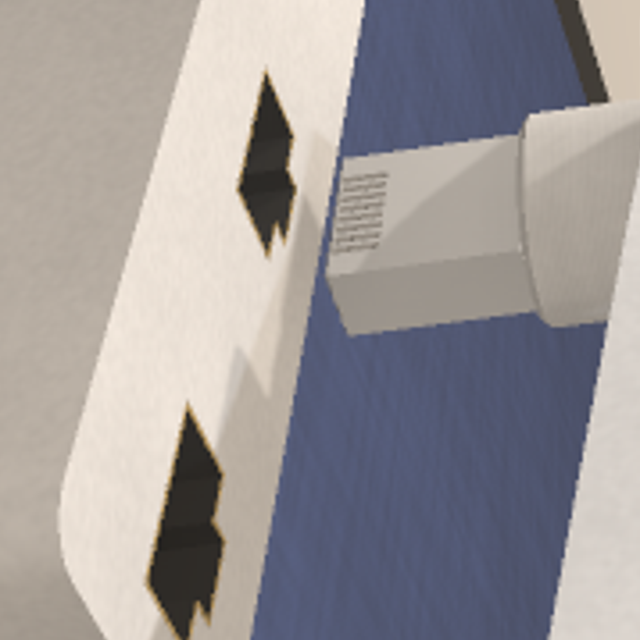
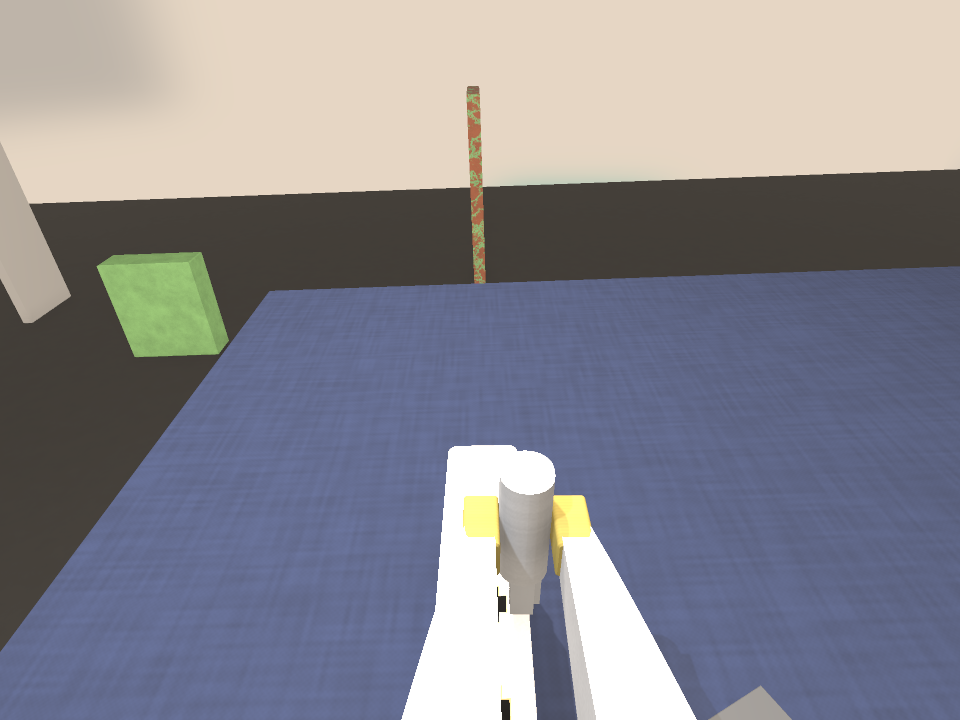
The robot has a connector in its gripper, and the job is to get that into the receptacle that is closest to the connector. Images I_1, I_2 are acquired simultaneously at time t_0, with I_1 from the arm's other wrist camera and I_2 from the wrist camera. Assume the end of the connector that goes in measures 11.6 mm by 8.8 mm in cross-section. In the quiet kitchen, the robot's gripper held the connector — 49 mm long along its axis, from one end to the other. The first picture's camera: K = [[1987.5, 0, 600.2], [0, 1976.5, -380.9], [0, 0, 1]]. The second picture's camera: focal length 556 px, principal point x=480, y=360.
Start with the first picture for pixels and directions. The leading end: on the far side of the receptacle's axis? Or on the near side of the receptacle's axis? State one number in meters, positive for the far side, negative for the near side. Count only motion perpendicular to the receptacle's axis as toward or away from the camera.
0.007

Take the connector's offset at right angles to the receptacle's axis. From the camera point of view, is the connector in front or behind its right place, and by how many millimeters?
Behind, 7 mm

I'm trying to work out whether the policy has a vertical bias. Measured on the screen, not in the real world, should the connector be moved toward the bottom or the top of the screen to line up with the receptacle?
Top

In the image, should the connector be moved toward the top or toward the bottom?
Top

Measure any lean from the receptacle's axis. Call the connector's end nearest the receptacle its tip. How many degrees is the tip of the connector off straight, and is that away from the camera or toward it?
2°, toward the camera

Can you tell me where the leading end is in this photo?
x=343, y=245

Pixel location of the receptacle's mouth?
x=266, y=161

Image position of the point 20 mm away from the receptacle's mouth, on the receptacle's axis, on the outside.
x=528, y=121

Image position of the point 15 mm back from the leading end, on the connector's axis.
x=535, y=219

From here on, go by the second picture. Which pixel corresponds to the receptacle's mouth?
x=487, y=604

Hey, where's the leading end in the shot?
x=520, y=597

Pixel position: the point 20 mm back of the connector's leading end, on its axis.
x=522, y=551

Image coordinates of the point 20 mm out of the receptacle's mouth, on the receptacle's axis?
x=485, y=560

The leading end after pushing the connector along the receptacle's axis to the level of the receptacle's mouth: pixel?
x=520, y=603

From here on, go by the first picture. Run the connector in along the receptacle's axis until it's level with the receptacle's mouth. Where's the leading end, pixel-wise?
x=306, y=251
